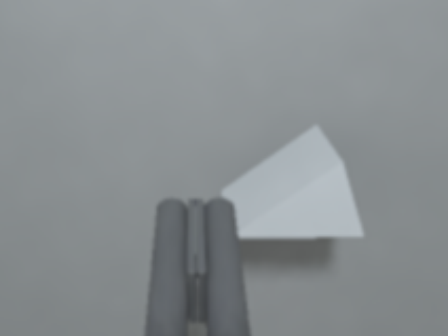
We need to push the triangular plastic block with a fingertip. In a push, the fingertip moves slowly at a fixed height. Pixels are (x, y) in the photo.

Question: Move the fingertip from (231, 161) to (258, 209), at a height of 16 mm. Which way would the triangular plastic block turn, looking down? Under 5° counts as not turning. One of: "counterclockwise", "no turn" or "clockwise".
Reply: counterclockwise
